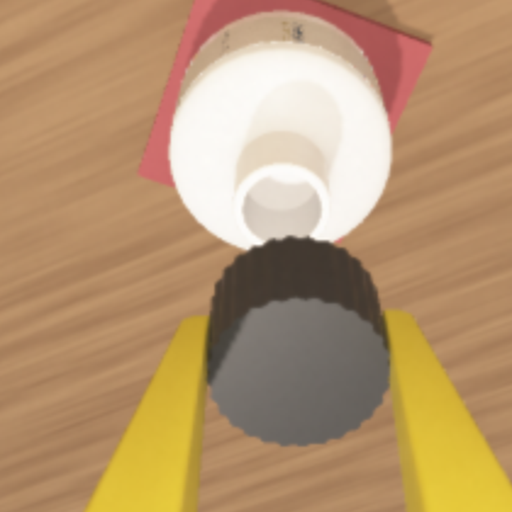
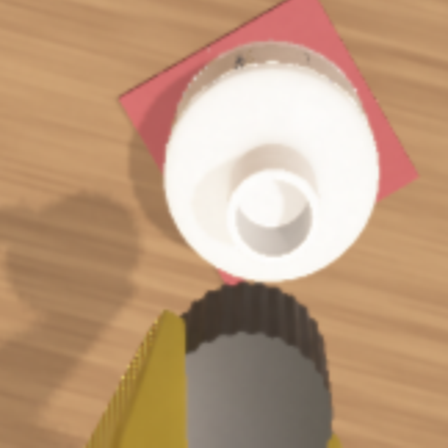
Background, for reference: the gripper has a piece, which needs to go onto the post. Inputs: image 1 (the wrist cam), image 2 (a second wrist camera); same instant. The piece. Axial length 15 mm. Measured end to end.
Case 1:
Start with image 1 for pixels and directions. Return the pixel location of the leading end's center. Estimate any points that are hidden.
(294, 309)
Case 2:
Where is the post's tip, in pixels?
(282, 210)
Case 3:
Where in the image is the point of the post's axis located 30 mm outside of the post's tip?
(284, 299)
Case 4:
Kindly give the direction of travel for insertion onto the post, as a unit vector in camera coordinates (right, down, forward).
[0.00, -0.57, 0.82]
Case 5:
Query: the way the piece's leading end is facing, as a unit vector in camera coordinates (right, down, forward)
[-0.01, -0.58, 0.82]
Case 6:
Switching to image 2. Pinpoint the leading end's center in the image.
(246, 361)
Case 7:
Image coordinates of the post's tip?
(274, 218)
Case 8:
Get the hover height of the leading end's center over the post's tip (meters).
0.043
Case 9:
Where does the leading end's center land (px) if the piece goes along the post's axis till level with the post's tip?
(247, 240)
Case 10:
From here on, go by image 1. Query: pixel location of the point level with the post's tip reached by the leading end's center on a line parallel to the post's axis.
(289, 177)
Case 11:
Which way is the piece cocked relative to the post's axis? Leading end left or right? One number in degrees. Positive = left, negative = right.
1
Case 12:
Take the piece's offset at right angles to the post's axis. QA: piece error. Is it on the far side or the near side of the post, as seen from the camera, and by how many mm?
Near side, 6 mm
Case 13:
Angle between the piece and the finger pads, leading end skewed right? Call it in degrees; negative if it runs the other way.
-1
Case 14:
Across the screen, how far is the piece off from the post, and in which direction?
1 mm to the right
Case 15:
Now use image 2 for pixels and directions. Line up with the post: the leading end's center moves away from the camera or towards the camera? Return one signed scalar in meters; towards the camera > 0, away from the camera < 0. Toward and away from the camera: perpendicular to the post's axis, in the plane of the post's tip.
0.004
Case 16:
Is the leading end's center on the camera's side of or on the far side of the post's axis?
Far side
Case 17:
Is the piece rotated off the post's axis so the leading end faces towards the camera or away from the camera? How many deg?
1° away
